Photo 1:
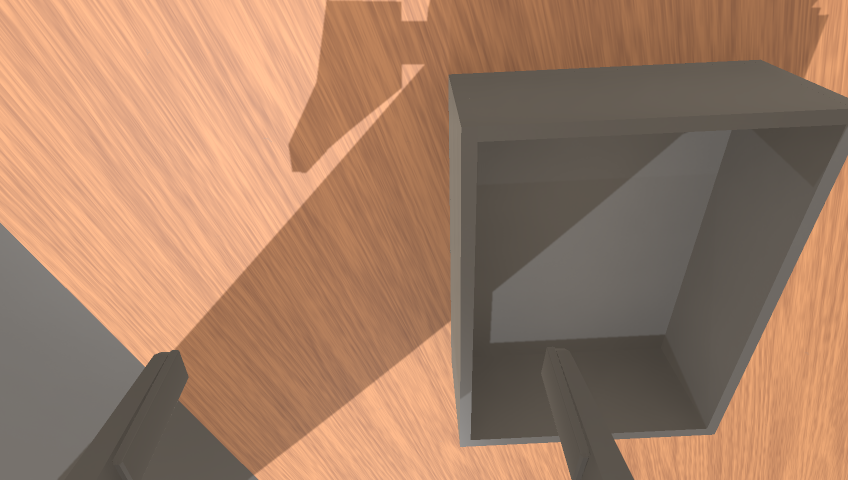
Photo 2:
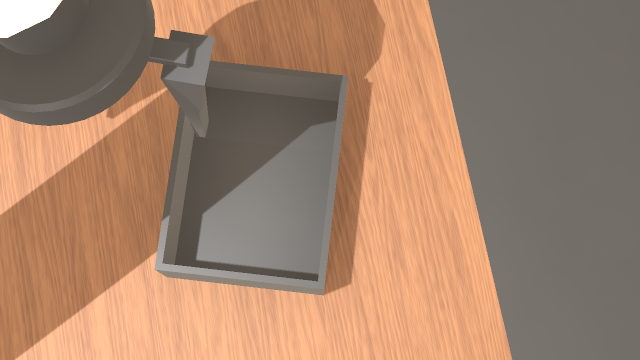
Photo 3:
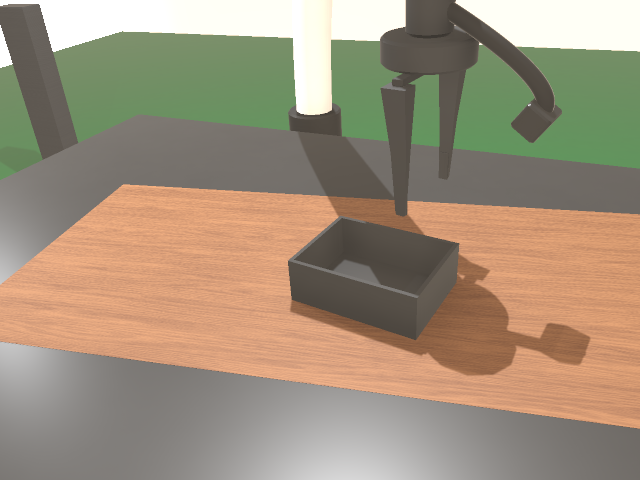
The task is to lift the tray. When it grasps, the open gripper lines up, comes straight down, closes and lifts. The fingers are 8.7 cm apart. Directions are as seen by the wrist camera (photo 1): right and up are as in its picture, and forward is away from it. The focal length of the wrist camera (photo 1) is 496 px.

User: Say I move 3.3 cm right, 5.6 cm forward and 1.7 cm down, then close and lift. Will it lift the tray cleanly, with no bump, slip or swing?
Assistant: Yes

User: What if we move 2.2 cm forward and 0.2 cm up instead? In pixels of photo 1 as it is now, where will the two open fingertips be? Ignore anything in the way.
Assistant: [222, 337] and [525, 335]
